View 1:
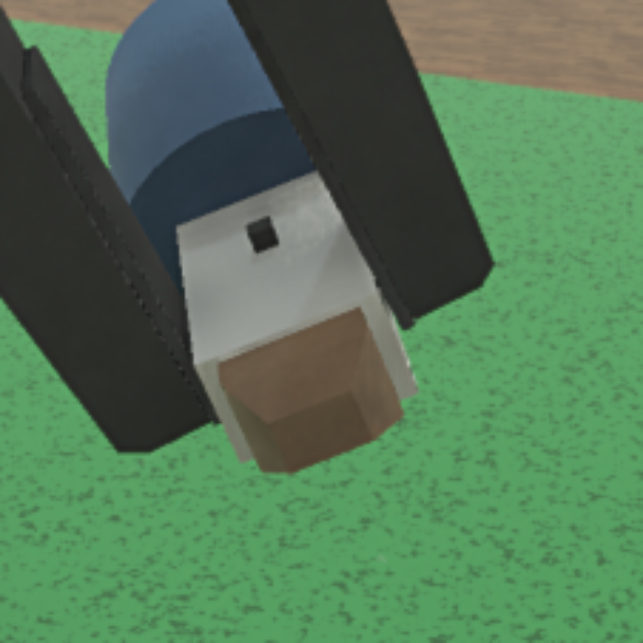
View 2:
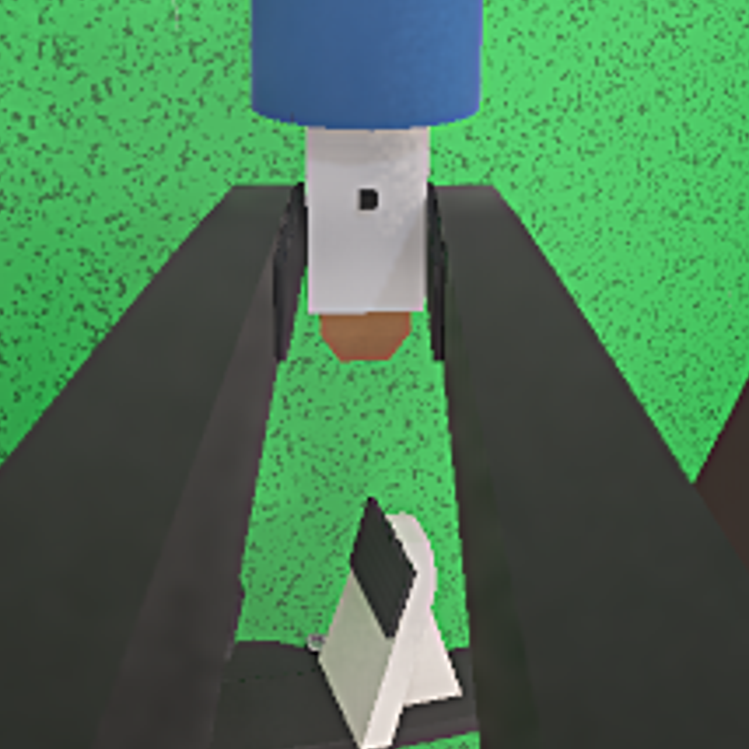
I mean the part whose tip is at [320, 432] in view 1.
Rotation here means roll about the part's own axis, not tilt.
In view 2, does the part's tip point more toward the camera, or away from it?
away
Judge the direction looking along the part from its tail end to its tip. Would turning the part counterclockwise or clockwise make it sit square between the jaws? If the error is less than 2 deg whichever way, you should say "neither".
clockwise
